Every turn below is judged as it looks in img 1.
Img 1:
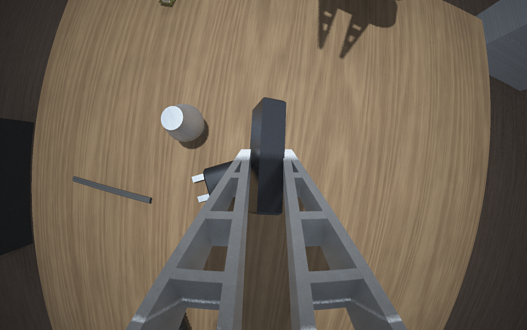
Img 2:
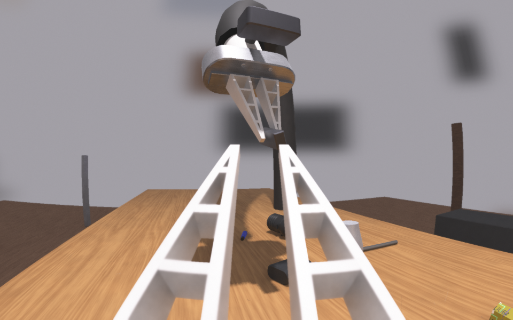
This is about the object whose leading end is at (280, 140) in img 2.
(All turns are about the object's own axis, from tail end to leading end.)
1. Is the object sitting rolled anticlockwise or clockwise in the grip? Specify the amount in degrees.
20° clockwise
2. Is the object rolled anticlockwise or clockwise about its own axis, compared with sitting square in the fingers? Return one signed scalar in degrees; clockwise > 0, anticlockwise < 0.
20
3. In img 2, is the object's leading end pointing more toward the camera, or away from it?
toward
